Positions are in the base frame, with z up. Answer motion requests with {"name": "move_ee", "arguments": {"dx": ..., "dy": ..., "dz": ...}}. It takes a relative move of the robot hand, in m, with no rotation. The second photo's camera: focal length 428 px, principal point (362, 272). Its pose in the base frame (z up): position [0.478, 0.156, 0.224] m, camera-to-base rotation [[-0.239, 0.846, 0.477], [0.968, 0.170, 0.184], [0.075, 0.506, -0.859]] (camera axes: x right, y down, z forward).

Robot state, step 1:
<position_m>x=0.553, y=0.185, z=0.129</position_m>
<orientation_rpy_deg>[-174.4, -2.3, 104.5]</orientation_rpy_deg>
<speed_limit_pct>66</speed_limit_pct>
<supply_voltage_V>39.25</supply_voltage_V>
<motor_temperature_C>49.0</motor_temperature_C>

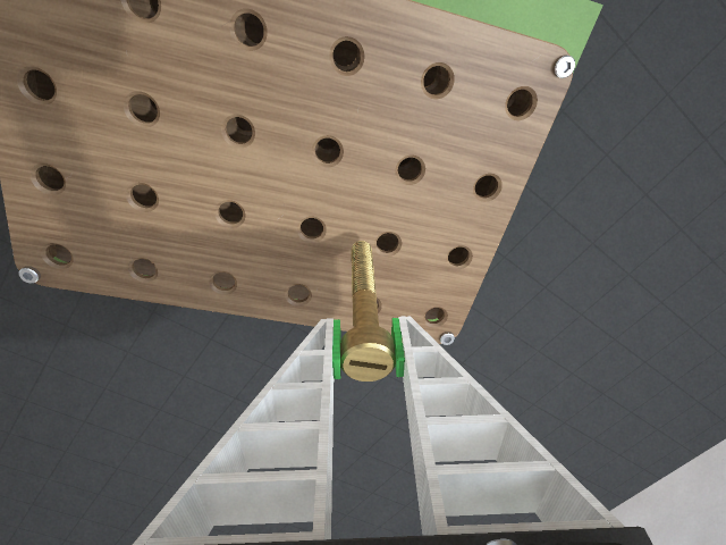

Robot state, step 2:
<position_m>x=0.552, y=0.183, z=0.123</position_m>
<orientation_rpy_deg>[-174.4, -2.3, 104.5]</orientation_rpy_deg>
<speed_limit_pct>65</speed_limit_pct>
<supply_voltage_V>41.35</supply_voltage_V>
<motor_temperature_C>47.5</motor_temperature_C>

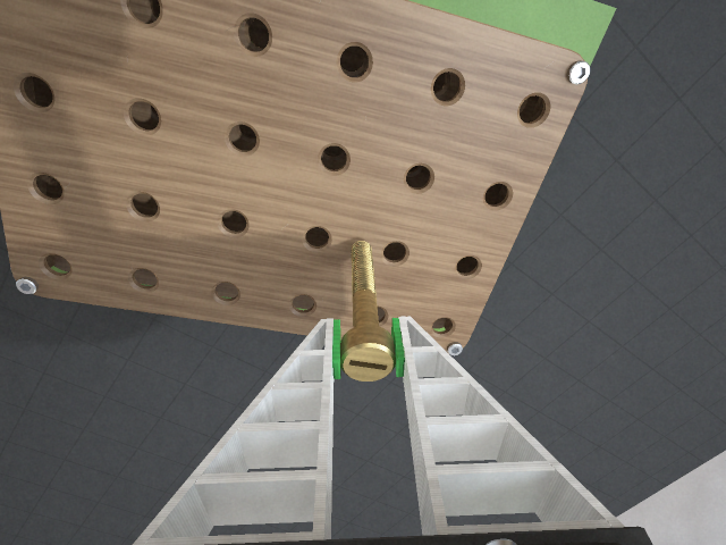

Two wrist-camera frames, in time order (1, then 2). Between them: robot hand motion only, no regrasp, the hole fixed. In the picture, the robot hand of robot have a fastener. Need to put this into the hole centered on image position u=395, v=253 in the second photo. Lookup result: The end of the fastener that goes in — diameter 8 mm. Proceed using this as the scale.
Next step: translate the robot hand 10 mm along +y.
{"name": "move_ee", "arguments": {"dx": 0.000, "dy": 0.010, "dz": 0.000}}

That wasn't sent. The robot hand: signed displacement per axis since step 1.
x=-0.001, y=-0.002, z=-0.006

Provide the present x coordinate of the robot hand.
0.552

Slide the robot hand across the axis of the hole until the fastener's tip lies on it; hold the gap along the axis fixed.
{"name": "move_ee", "arguments": {"dx": 0.001, "dy": 0.014, "dz": 0.000}}
